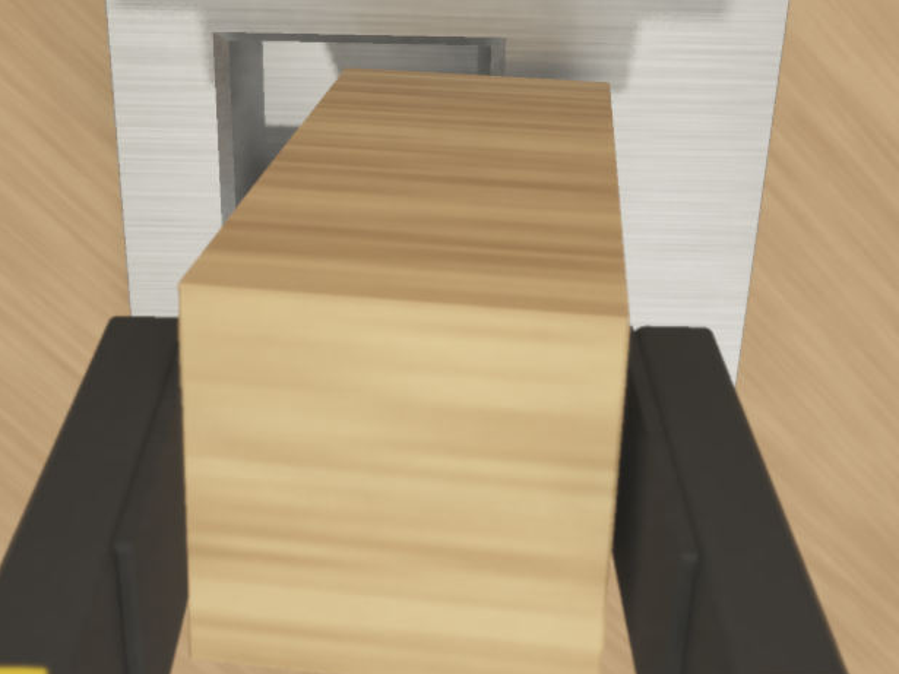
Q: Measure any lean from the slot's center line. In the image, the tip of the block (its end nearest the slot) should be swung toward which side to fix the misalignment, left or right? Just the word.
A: left
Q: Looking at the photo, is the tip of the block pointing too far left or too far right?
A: It's pointing too far right.
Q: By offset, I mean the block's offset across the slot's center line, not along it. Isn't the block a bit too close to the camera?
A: No
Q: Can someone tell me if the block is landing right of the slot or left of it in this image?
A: It's landing right of it.
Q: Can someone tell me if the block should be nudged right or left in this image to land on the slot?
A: It should be nudged left.
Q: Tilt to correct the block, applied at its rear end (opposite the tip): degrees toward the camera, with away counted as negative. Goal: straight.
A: -6°
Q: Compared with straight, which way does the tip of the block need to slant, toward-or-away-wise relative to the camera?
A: Toward the camera
